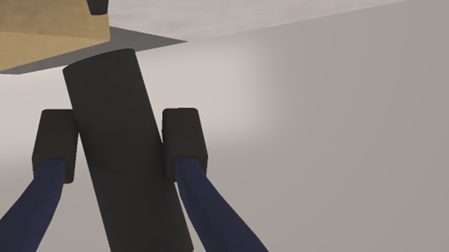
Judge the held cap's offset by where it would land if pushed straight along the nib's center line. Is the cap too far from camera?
Yes

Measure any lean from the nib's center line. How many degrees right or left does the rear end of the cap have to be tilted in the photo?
11° left.

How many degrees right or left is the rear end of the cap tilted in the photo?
11° right.

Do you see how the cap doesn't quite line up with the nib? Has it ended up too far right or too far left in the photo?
It's ended up too far left.
